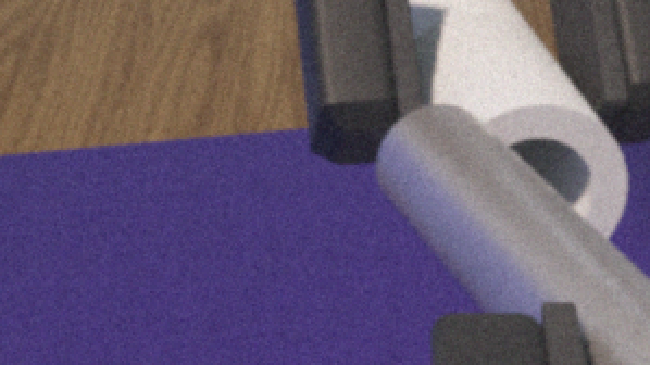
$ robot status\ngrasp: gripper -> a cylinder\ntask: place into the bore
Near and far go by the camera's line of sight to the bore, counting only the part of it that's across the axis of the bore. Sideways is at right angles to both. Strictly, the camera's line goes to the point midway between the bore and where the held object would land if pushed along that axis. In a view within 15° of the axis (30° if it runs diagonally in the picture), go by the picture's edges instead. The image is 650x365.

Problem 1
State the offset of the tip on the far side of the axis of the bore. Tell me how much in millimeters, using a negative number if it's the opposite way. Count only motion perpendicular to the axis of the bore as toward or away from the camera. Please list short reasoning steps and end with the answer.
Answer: Tip at [434, 160], bore at [533, 194]
Gap along the axis ≈ 2.7 mm
Pushed straight in, it lands at [428, 148]
Its miss has a component of 90.0 px closer to the camera
Scale that way ≈ 10.41 px/mm
Offset = 90.0 / 10.41 = 8.6 mm
So: -8.6

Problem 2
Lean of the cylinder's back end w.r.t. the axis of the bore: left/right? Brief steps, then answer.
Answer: Tip at [434, 160]
30 mm back along its center line: [596, 333]
If it were straight, that would be at [517, 338]
The difference has a component of 71.4 px right
At about 14.9 px/mm, that's 71.4 / 14.9 = 4.8 mm
Its back end leans asin(4.8 / 30) = 9° that way, so its tip points left
So: Right

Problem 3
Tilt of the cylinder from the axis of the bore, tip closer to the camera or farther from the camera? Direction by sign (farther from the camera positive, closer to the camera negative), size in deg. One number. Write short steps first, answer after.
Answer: Tip at [434, 160]
30 mm back along its center line: [596, 333]
If it were straight, that would be at [517, 338]
The difference has a component of 36.6 px farther from the camera
At about 12.68 px/mm, that's 36.6 / 12.68 = 2.9 mm
Its back end leans asin(2.9 / 30) = 6° that way, so its tip points closer to the camera
So: -6

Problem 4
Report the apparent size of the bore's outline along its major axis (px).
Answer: 122 px

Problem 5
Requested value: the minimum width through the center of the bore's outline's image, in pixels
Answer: 107 px

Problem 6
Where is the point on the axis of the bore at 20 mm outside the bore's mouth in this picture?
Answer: [597, 303]

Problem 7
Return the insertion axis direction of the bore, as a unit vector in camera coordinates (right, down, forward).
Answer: [-0.17, -0.35, 0.92]
